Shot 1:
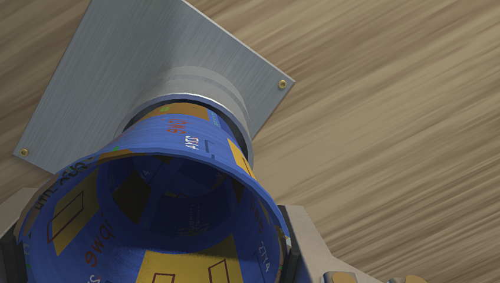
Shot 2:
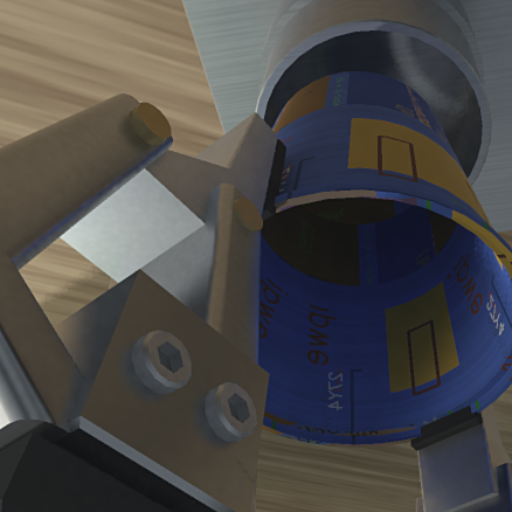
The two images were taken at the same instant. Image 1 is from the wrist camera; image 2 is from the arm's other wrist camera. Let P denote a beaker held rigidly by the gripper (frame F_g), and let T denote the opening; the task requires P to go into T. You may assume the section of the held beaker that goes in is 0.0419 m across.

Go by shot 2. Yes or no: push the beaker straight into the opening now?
Yes. It's lined up and straight, so guide it straight in.
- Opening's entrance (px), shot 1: (183, 162)
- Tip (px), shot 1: (184, 153)
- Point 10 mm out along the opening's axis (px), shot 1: (181, 173)
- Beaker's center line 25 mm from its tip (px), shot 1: (177, 185)
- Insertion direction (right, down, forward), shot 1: [-0.10, -0.37, 0.92]
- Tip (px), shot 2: (357, 154)
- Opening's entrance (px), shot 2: (372, 140)
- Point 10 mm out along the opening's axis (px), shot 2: (373, 161)
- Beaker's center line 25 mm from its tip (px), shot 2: (357, 212)
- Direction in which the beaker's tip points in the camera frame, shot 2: [-0.01, -0.64, 0.77]
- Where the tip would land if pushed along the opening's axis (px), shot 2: (357, 150)
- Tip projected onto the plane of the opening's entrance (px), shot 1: (184, 151)
